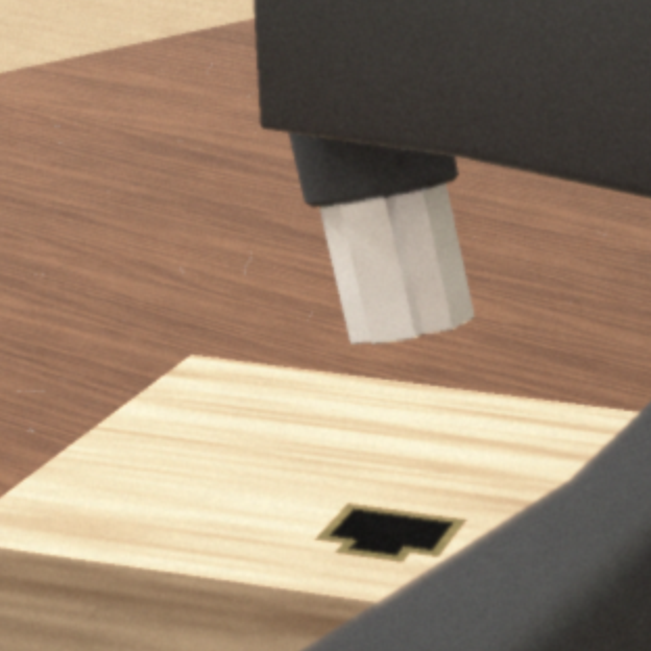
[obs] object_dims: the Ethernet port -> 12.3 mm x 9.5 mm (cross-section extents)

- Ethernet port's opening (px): [391, 529]
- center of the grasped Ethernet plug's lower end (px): [413, 332]
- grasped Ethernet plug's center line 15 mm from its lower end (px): [382, 193]
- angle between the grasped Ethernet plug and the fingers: 105°
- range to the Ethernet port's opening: 20.7 cm
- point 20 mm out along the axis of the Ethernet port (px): [387, 367]
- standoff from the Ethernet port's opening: 25.3 mm
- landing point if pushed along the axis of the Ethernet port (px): [418, 541]
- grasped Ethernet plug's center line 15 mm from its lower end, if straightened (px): [410, 197]
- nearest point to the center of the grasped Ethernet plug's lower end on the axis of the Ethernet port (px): [386, 321]

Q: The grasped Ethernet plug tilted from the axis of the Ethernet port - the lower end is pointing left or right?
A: right

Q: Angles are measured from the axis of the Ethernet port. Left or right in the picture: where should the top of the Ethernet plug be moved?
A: Right

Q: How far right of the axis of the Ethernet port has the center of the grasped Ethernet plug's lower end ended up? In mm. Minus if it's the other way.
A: 2.9

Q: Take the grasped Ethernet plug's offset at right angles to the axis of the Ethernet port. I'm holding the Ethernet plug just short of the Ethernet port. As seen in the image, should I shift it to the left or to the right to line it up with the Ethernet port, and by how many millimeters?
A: To the left, 2.9 mm

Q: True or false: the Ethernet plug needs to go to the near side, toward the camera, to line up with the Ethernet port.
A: False

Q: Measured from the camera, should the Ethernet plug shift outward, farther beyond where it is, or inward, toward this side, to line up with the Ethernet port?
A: Outward

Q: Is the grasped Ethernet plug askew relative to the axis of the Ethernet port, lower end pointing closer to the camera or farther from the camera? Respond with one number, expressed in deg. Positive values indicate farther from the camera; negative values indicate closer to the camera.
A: -14
